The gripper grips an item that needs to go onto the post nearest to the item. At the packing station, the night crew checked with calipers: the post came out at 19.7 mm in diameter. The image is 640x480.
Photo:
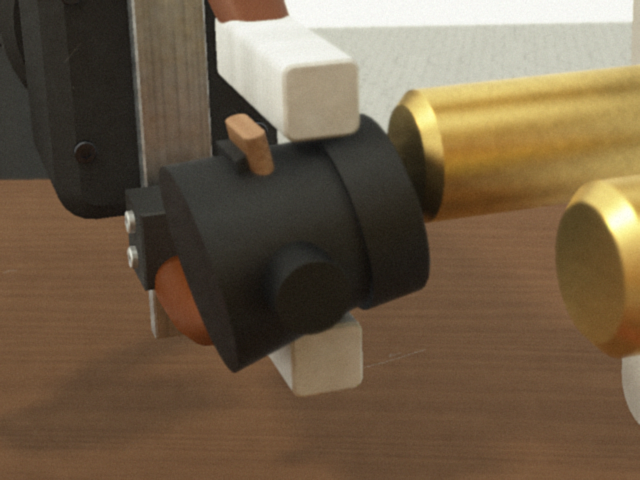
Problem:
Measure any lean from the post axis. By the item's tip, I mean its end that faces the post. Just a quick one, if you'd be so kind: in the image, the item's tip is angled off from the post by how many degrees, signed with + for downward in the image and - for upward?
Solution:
-11.6°
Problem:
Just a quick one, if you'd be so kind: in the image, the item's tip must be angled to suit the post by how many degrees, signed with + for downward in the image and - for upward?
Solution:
+11.6°
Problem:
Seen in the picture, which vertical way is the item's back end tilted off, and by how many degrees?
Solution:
Down, 11.6°
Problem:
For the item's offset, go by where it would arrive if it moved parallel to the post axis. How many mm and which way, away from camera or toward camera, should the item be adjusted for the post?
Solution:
1 mm toward the camera.
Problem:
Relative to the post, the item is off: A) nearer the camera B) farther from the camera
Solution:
B
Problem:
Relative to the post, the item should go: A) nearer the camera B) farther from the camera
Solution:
A
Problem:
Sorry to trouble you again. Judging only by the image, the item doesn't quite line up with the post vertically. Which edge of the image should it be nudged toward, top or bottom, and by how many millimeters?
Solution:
Top, 6 mm
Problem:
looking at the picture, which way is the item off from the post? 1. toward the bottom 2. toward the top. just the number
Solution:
1
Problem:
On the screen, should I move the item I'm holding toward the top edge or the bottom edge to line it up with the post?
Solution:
top
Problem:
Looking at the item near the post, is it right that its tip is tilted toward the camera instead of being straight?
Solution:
Yes
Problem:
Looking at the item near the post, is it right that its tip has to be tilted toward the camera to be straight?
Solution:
No
